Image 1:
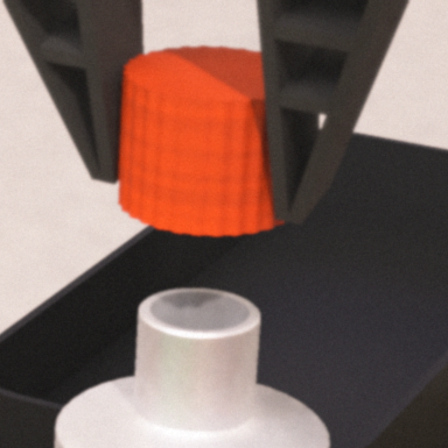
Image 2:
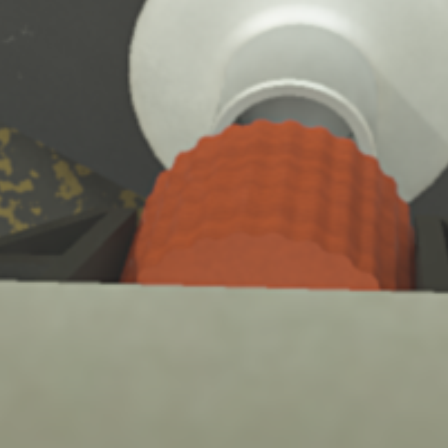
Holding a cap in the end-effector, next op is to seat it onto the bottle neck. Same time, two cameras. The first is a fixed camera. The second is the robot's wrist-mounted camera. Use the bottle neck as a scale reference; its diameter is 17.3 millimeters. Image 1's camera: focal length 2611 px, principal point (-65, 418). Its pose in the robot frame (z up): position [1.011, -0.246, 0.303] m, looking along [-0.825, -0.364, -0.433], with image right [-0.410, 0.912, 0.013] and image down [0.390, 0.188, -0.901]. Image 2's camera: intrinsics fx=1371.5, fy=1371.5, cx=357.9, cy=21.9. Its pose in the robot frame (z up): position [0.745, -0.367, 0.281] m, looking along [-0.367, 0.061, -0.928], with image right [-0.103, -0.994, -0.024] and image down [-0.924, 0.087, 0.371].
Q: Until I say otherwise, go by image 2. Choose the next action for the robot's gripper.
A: It's lined up and straight, so slide it straight on.
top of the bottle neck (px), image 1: (199, 310)
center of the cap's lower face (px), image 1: (206, 203)
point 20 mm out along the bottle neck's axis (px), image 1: (207, 179)
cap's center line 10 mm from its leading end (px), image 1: (210, 136)
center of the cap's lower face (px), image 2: (277, 242)
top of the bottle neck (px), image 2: (290, 158)
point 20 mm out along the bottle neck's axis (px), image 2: (274, 264)
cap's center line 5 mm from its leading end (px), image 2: (273, 272)
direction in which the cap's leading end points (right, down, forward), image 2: [0.02, -0.37, 0.93]
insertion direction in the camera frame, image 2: [0.02, -0.37, 0.93]
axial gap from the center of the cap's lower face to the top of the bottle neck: 16 mm
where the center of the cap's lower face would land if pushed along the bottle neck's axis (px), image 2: (290, 158)
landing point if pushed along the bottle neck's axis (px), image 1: (199, 310)
